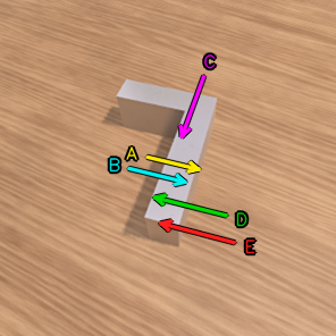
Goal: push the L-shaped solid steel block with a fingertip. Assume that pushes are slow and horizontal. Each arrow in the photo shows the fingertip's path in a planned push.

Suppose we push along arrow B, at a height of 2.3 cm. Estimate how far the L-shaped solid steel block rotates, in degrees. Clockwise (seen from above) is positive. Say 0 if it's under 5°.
-20
